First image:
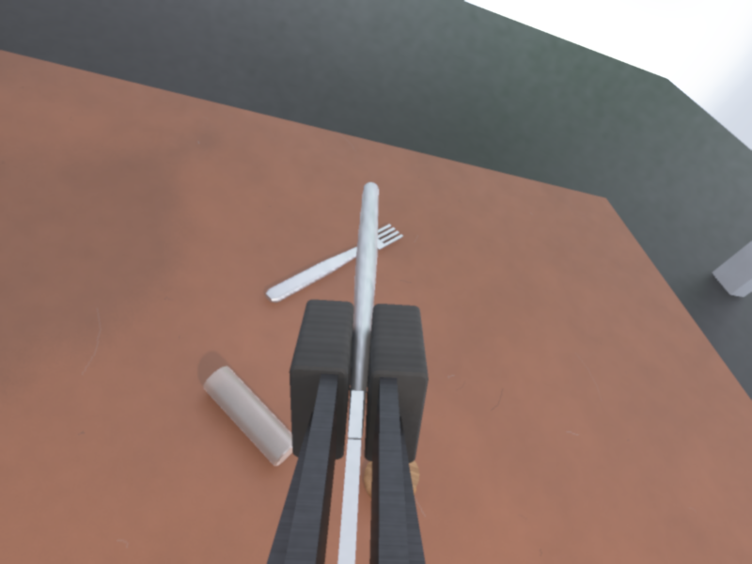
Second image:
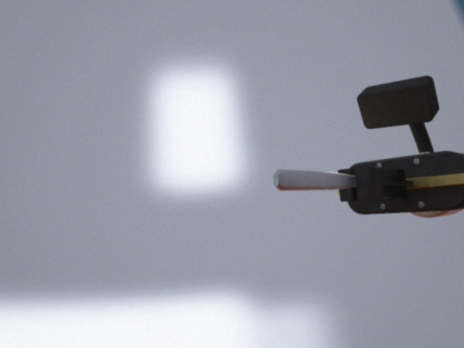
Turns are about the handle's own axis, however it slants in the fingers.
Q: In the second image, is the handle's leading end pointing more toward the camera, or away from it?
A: Toward

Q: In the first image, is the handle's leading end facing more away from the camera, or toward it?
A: Away
